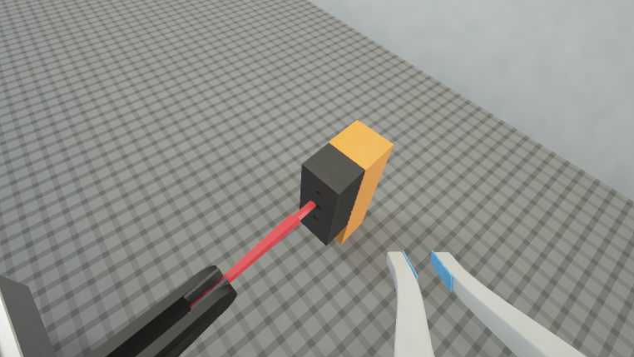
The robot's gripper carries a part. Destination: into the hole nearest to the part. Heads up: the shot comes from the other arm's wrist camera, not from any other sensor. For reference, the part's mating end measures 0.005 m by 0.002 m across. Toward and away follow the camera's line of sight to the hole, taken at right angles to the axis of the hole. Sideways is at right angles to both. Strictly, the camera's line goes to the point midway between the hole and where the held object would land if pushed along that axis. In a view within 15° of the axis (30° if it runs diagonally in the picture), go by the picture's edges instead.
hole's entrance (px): [320, 194]
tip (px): [312, 202]
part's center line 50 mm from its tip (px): [233, 273]
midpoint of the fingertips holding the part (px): [226, 279]
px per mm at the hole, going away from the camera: 0.8
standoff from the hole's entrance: 4.6 mm
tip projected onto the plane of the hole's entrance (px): [318, 197]
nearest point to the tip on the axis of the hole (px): [313, 200]
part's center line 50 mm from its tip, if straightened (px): [233, 273]
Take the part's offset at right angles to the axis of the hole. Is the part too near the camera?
No
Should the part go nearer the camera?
Yes
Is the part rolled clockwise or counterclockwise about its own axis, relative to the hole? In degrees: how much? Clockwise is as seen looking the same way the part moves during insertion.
Hard to tell from this view: probably between 17° counterclockwise and 65° counterclockwise. I'd look again from closer, or from another side.
